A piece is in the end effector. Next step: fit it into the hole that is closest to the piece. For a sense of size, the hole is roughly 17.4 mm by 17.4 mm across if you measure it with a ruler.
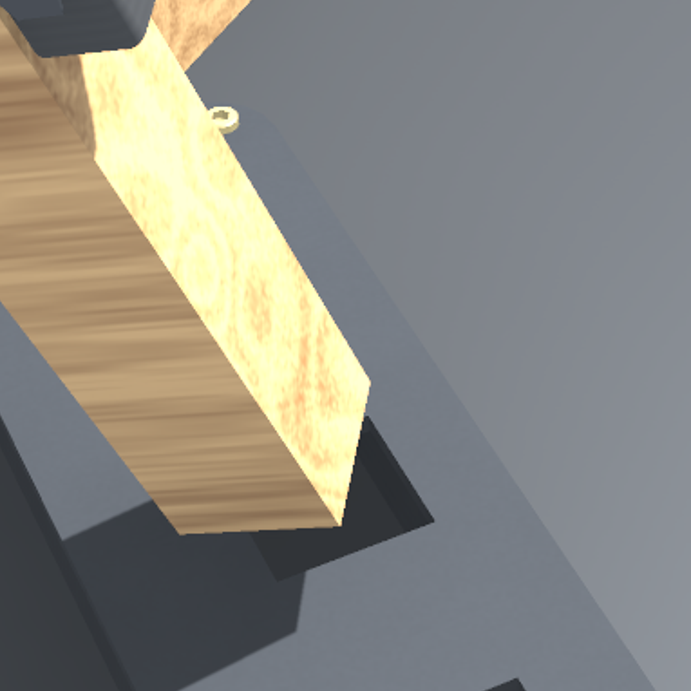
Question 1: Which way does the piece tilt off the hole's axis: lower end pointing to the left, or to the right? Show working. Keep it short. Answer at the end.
Lower end at [275, 457]
50 mm back along its center line: [50, 127]
If it were straight, that would be at [209, 47]
The difference has a component of 167.5 px to the left
At about 12.08 px/mm, that's 167.5 / 12.08 = 13.9 mm
Its top leans asin(13.9 / 50) = 16° that way, so its lower end points to the right
=> right
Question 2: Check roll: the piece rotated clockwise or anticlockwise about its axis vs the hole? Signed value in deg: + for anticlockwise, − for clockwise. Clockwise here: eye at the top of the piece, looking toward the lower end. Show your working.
Across its lower end, its midline runs from [197, 461] to [355, 452]
Matched to the hole, that would run from [201, 502] to [349, 412]
So it's rolled about 35° clockwise
=> -35
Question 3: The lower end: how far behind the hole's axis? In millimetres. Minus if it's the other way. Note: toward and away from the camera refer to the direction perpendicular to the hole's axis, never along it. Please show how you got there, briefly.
Lower end at [275, 457], hole at [324, 496]
Gap along the axis ≈ 10.8 mm
Pushed straight in, it lands at [287, 531]
Its miss has a component of 29.0 px toward the viewer
Scale that way ≈ 7.09 px/mm
Offset = 29.0 / 7.09 = 4.1 mm
=> -4.1
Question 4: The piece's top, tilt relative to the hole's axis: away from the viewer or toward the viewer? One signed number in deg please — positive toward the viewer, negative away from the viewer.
6
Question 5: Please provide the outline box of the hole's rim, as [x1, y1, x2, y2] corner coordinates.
[214, 415, 435, 582]
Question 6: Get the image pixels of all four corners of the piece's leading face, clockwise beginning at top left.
[214, 392], [370, 381], [340, 526], [179, 534]
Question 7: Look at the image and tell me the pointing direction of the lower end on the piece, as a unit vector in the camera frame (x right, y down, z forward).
[0.26, 0.55, 0.79]
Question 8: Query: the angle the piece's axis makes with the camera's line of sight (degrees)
42
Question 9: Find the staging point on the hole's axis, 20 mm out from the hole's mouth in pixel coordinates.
[303, 356]
